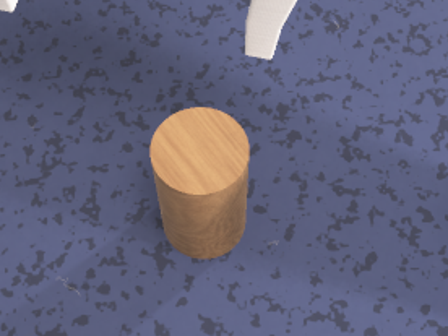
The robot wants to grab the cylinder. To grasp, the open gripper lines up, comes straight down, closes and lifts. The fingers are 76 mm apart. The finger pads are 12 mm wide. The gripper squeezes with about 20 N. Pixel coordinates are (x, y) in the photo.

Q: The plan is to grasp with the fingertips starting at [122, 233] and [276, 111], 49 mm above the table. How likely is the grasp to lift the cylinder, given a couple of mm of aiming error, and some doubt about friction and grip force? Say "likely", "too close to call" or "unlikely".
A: likely
